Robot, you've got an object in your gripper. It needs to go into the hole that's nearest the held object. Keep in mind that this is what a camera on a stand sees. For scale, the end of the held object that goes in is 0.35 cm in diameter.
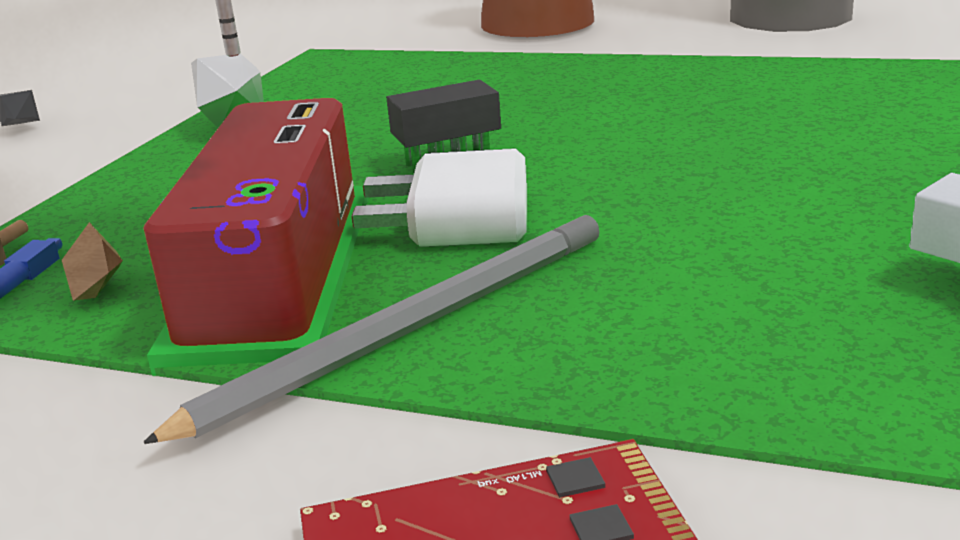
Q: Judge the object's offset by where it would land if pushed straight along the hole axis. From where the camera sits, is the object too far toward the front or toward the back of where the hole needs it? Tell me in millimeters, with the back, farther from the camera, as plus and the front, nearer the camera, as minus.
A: +9.0 mm

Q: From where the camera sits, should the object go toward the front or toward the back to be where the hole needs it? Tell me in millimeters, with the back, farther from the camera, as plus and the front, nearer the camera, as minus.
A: -9.0 mm

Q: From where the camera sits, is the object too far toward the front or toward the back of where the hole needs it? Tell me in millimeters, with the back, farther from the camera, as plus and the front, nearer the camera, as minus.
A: +9.0 mm
